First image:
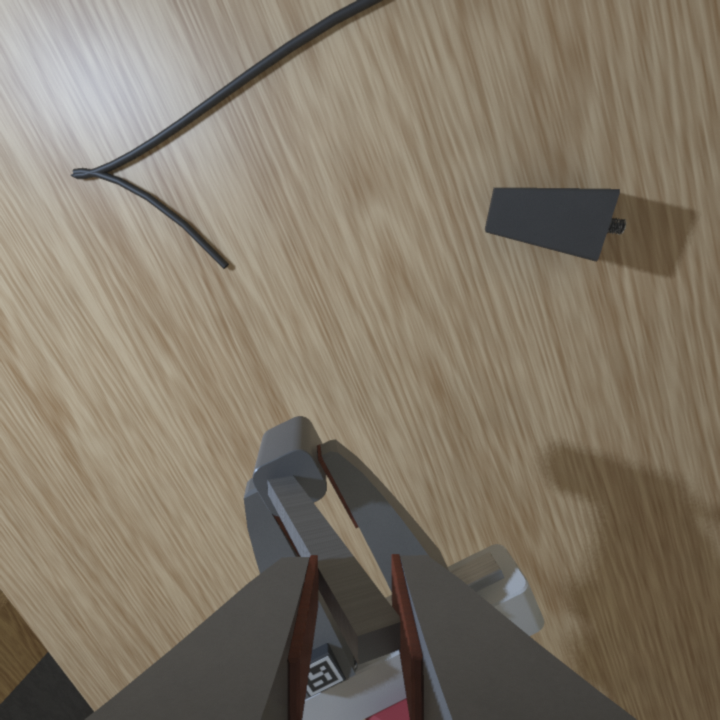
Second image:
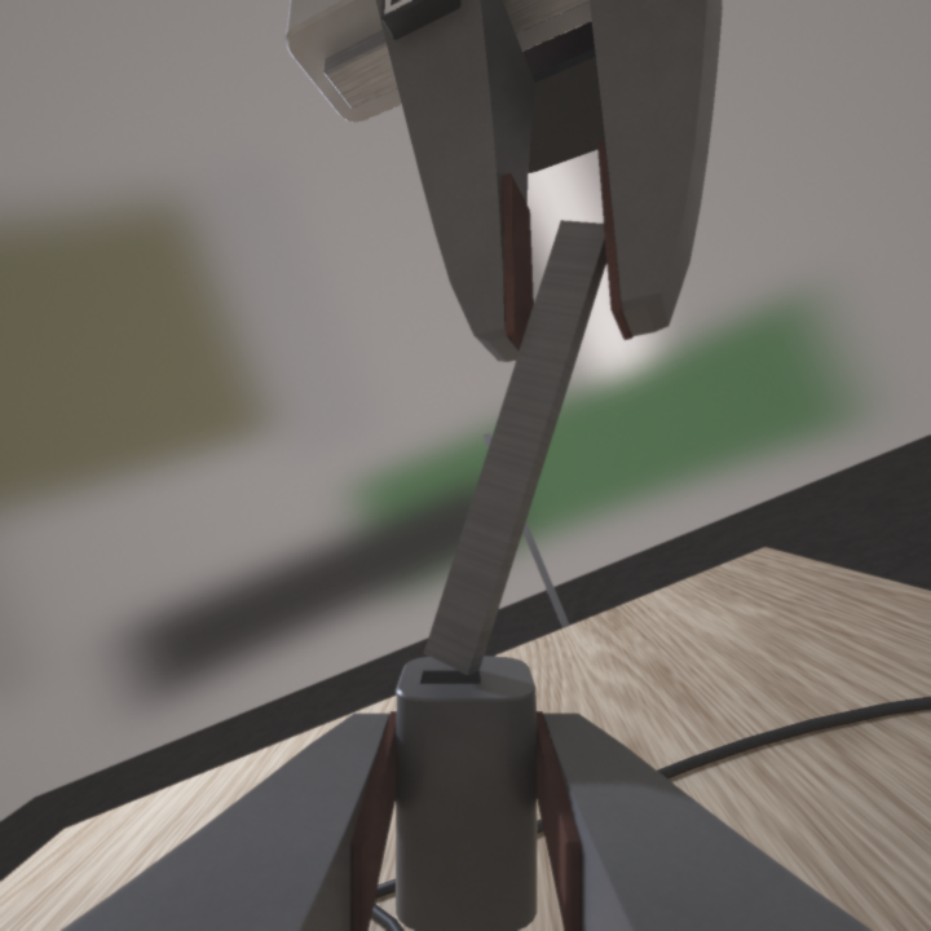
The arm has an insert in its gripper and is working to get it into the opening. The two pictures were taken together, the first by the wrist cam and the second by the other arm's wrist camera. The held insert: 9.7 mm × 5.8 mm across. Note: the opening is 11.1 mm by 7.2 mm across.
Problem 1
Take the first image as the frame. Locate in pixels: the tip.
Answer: (280, 485)
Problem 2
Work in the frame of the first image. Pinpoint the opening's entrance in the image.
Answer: (284, 489)
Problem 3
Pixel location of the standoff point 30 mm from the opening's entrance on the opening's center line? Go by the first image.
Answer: (279, 536)
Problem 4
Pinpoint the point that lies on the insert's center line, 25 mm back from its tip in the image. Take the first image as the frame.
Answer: (297, 511)
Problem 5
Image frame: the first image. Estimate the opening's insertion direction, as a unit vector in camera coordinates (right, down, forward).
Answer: [-0.12, -0.20, 0.97]
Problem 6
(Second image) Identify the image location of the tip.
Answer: (451, 661)
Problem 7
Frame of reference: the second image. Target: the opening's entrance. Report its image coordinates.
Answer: (451, 676)
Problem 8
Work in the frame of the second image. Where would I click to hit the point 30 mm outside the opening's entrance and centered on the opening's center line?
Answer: (451, 515)
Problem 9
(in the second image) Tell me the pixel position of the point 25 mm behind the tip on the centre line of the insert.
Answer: (490, 536)
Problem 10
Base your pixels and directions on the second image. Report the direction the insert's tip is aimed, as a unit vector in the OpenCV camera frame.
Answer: [-0.30, 0.95, -0.03]
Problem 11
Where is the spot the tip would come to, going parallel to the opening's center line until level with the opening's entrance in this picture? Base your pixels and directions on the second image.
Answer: (451, 671)
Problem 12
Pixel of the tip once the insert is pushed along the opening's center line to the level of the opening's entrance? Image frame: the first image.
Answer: (281, 482)
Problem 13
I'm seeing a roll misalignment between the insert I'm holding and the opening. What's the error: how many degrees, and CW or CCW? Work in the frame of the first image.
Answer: 25° CW
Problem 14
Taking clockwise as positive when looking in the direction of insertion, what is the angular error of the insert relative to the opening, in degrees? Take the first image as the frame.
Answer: 25°
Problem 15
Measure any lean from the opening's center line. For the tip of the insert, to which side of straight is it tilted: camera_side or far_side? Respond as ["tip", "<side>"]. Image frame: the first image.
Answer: ["tip", "far_side"]
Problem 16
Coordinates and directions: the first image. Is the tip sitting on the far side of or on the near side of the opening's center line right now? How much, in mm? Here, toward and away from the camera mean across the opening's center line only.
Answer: Near side, 2.6 mm
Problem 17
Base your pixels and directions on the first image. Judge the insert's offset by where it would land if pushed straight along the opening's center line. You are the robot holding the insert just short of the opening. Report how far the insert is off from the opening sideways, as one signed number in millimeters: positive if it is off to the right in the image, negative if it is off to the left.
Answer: -1.6 mm
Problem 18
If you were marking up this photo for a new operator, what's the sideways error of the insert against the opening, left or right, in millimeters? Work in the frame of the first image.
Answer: Left, 1.6 mm
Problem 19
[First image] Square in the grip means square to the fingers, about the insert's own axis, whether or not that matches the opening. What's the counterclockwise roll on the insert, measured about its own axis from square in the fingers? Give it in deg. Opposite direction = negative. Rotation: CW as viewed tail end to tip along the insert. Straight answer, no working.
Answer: +1
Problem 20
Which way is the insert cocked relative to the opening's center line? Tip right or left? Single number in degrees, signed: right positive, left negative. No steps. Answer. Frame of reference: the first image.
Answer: -15
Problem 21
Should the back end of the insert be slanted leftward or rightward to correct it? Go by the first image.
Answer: It should be slanted leftward.
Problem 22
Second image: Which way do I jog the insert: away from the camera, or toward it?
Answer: toward
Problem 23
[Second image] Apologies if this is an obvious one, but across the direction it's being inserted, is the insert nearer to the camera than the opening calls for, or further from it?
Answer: further
